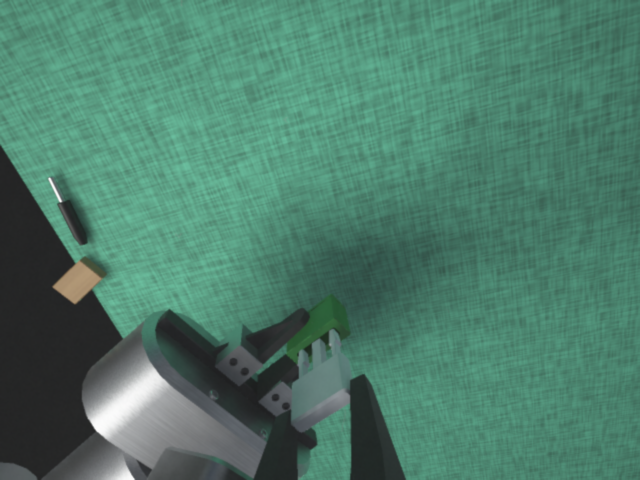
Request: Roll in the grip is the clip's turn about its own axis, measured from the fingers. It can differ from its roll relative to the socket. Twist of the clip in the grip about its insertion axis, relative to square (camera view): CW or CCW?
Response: CCW
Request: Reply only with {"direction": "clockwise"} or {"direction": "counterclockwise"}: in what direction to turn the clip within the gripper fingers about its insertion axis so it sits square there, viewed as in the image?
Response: {"direction": "clockwise"}
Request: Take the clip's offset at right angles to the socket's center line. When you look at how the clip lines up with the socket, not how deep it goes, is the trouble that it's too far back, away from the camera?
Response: No
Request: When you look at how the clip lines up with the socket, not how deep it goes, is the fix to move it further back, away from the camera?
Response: Yes
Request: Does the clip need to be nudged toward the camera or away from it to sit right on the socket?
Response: Away from it
